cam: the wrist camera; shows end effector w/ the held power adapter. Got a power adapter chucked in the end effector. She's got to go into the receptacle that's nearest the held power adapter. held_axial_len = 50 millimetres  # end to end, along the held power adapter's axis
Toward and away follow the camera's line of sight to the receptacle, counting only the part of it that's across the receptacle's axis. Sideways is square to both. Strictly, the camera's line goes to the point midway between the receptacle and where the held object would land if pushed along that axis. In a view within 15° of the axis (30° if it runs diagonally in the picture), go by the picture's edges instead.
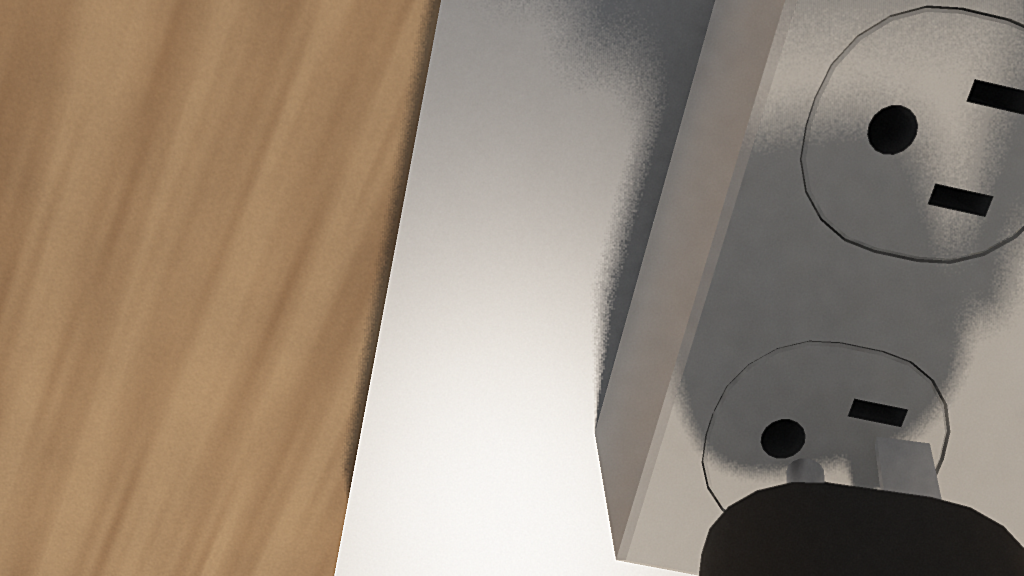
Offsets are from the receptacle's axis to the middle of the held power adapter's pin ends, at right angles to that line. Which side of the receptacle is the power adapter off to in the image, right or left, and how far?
Right, 0.9 mm

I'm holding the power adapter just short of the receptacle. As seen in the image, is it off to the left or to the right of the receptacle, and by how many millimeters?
To the right, 0.9 mm

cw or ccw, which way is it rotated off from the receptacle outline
ccw

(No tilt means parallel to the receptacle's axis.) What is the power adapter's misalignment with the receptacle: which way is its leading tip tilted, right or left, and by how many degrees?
Right, 16 degrees

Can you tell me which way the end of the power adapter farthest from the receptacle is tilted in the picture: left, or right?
Left

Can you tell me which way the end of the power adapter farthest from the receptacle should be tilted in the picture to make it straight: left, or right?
Right

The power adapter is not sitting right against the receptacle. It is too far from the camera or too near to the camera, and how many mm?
Too far from the camera, by 3.4 mm.

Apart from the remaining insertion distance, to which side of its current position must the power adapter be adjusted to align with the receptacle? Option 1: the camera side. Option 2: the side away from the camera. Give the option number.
1

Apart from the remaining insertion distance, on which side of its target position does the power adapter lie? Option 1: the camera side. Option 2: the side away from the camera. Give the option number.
2
